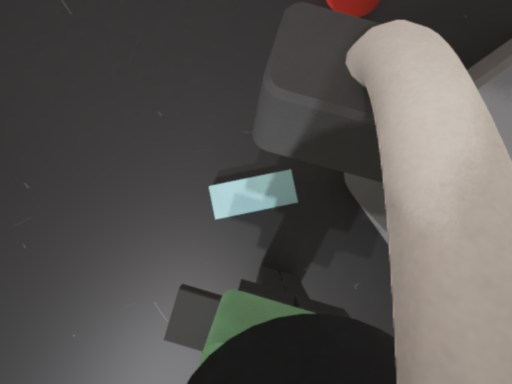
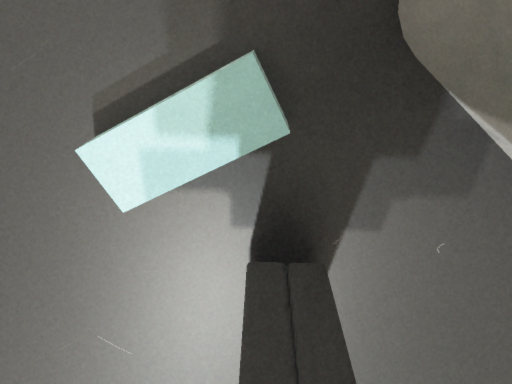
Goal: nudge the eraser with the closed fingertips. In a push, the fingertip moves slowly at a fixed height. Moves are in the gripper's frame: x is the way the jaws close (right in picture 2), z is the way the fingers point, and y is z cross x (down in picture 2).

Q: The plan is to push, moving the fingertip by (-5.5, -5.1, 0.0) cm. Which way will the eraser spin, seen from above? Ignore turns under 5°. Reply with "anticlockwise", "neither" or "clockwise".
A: clockwise
